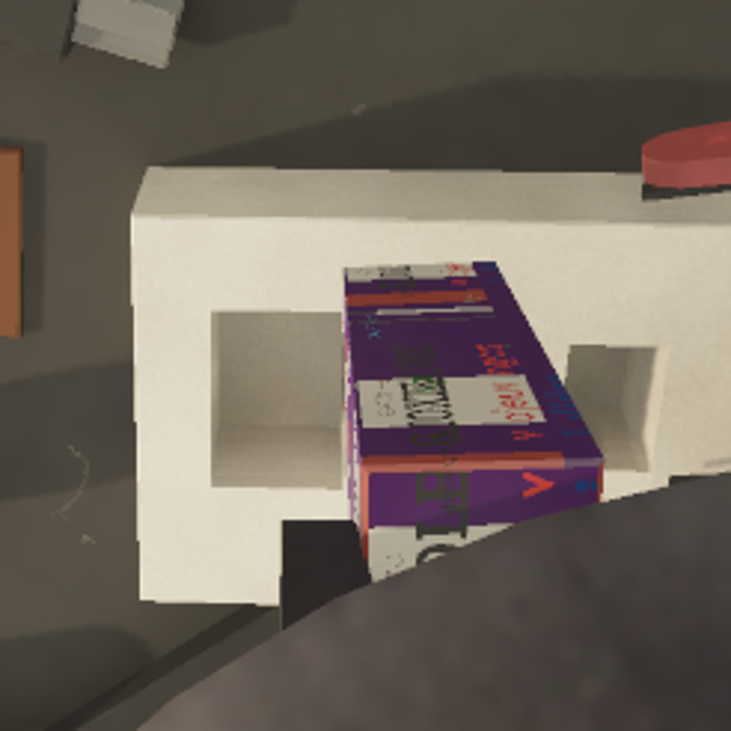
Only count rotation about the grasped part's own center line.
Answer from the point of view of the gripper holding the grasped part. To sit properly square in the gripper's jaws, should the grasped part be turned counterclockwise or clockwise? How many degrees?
Clockwise, 3 deg
